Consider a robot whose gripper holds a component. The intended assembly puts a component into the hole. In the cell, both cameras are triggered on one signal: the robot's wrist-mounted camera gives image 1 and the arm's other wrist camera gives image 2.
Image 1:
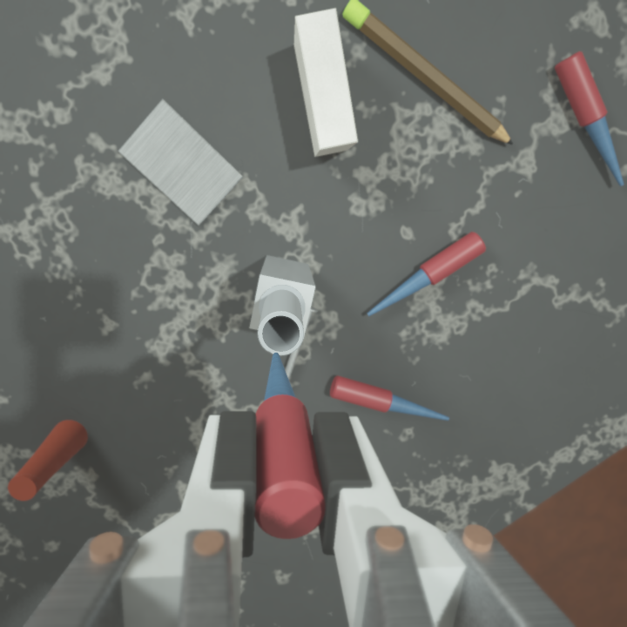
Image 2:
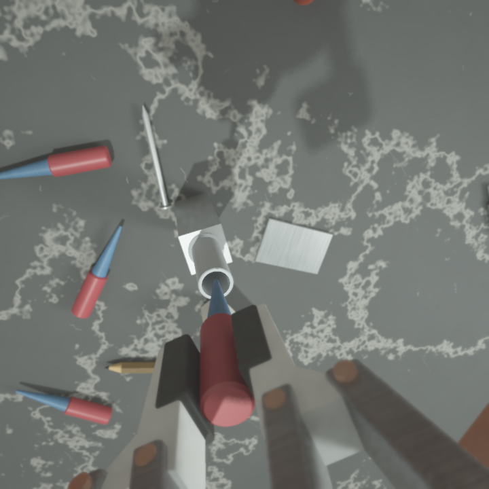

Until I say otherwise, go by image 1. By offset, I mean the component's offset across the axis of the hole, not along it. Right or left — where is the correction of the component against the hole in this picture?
Right
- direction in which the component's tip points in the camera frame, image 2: [-0.11, -0.32, 0.94]
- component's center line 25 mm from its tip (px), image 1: (279, 388)
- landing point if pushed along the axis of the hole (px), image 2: (213, 273)
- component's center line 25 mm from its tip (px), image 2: (218, 307)

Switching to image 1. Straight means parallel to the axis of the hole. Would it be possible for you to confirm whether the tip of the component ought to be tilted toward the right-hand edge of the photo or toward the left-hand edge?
It ought to be tilted toward the right-hand edge.

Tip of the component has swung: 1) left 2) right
1

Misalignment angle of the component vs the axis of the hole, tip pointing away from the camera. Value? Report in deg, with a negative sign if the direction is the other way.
-5
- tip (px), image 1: (275, 355)
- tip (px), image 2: (216, 281)
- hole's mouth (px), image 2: (216, 284)
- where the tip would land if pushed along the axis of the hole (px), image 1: (276, 348)
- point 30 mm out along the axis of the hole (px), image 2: (225, 318)

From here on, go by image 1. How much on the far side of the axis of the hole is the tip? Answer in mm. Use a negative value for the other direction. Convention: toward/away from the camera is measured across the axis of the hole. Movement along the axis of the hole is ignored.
6

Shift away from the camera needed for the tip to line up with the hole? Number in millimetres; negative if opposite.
-6
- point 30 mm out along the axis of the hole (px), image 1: (279, 361)
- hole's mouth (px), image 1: (281, 333)
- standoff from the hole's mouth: 8 mm
